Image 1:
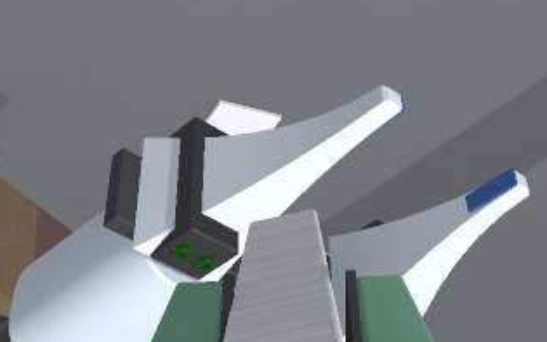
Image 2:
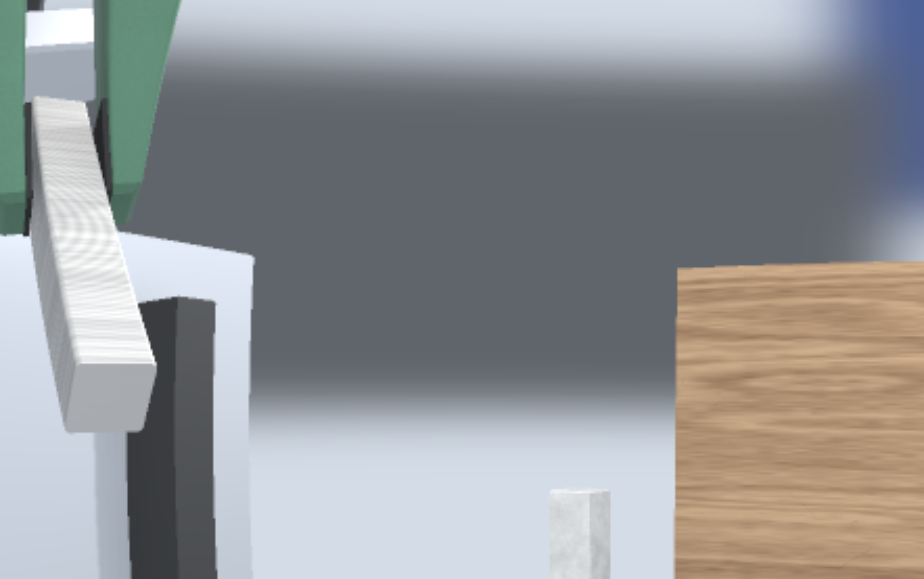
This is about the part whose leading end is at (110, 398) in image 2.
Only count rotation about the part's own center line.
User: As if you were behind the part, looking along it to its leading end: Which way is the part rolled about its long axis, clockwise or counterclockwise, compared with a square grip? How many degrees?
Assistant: Counterclockwise, 10 degrees
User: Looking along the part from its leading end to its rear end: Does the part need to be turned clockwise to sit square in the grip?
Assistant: No
